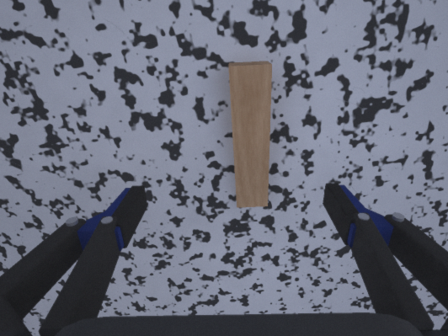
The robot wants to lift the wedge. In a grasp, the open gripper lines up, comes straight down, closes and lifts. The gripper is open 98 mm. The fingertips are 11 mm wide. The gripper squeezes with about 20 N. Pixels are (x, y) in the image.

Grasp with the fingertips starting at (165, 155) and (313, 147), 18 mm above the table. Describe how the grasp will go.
The fingers miss it, and close on air.
